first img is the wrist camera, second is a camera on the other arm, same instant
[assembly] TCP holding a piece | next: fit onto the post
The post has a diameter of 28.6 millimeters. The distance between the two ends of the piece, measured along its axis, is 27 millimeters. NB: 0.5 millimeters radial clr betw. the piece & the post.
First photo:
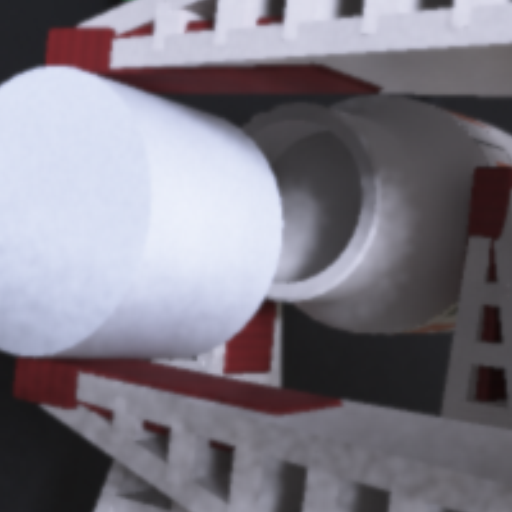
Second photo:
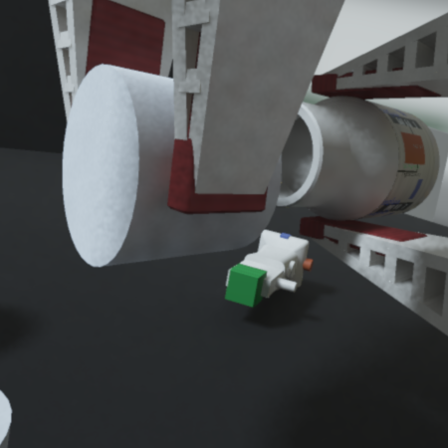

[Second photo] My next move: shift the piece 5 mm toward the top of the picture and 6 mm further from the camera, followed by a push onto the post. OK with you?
No. Swing the piece's tail end 3° nearer to the camera, pivoting on its leading end. Then make that move, and slide it straight on.
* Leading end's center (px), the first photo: (173, 235)
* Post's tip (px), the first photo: (286, 202)
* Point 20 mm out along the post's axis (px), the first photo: (206, 190)
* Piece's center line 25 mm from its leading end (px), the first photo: (46, 213)
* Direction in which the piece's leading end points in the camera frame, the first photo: [0.67, 0.05, 0.74]
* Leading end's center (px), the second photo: (230, 171)
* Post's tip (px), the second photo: (279, 153)
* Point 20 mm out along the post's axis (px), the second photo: (215, 148)
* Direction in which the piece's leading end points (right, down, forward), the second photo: [0.67, 0.02, 0.74]
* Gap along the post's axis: 20 mm
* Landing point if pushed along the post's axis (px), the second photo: (294, 173)
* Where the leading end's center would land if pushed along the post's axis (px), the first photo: (254, 243)
